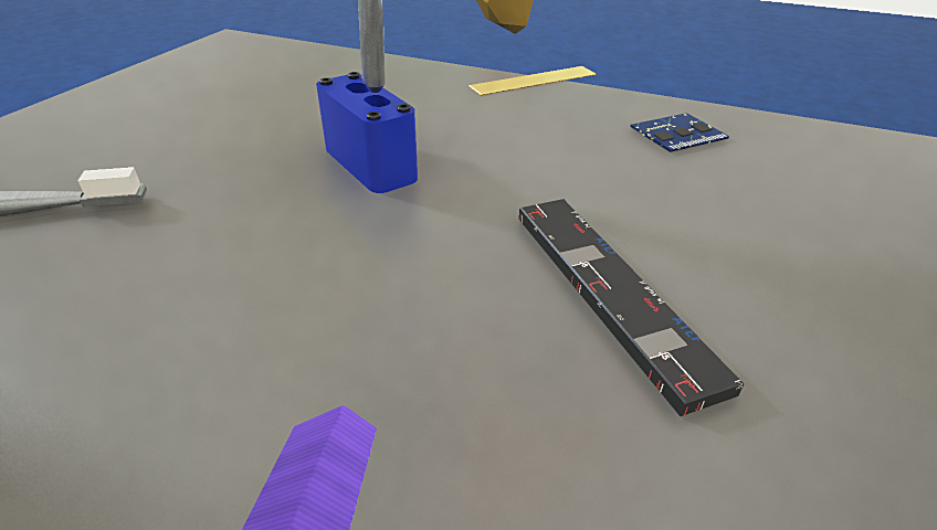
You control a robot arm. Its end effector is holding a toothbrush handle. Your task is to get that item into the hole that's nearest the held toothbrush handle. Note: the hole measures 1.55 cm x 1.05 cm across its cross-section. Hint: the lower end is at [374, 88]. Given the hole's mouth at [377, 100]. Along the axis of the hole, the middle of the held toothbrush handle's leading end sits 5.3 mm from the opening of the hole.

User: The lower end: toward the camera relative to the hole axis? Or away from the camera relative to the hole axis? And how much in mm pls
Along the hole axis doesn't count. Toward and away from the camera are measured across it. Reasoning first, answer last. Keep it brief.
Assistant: Lower end at [374, 88], hole at [377, 100]
Gap along the axis ≈ 5.3 mm
Pushed straight in, it lands at [374, 99]
Its miss has a component of 1.6 px away from the camera
Scale that way ≈ 0.81 px/mm
Offset = 1.6 / 0.81 = 2.0 mm
Answer: away, 2.0 mm
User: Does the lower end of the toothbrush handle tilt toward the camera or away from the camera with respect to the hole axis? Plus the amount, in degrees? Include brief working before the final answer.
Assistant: Lower end at [374, 88]
30 mm back along its center line: [371, 24]
If it were straight, that would be at [368, 23]
The difference has a component of 1.6 px toward the camera
At about 0.65 px/mm, that's 1.6 / 0.65 = 2.5 mm
Its top leans asin(2.5 / 30) = 5° that way, so its lower end points away from the camera
Answer: away, 5°
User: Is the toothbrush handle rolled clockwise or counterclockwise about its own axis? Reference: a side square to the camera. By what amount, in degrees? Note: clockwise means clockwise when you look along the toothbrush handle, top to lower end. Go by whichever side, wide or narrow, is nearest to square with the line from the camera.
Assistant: counterclockwise, 15°
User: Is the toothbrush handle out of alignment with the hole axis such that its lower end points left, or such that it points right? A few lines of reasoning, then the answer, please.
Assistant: Lower end at [374, 88]
30 mm back along its center line: [371, 24]
If it were straight, that would be at [368, 23]
The difference has a component of 2.9 px right
At about 2.27 px/mm, that's 2.9 / 2.27 = 1.3 mm
Its top leans asin(1.3 / 30) = 2° that way, so its lower end points left
Answer: left
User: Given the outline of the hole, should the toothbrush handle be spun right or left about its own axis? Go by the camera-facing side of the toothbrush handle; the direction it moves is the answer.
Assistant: right
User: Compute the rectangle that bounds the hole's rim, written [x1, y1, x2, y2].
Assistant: [363, 95, 390, 106]
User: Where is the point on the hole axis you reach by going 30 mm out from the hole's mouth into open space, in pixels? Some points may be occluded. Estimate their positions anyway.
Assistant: [371, 36]
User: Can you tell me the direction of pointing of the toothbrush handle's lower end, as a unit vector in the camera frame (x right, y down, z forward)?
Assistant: [-0.07, 0.74, 0.67]
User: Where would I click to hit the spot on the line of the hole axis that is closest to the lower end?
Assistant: [376, 90]
